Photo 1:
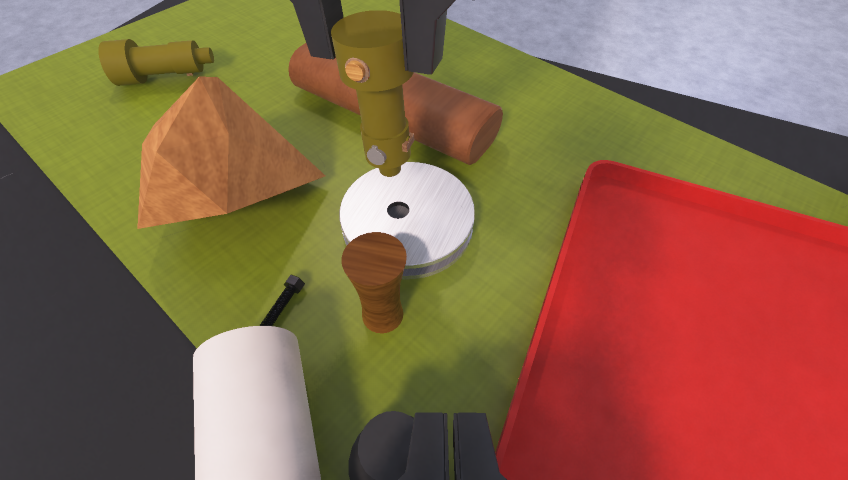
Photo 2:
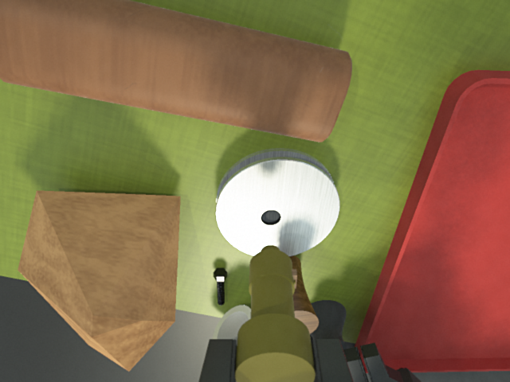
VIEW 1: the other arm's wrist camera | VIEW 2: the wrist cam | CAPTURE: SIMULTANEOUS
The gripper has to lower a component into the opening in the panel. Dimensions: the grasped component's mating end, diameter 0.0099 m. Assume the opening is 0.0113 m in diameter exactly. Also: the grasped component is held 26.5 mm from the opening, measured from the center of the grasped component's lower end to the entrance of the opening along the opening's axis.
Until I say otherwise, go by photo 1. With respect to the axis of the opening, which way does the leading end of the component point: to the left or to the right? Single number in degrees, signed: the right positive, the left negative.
2

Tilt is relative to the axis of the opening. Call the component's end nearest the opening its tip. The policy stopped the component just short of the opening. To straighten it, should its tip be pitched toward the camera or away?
Its tip should be pitched away from the camera.
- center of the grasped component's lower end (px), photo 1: (390, 169)
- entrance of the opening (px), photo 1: (398, 210)
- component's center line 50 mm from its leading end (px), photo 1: (376, 65)
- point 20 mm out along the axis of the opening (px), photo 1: (396, 181)
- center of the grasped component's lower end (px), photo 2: (270, 251)
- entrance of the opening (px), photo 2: (270, 217)
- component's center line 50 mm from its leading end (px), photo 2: (273, 342)
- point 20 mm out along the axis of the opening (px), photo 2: (274, 242)
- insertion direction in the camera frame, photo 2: [-0.05, -0.57, 0.82]
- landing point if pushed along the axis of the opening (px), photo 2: (266, 217)
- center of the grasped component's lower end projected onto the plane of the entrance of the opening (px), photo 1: (393, 208)
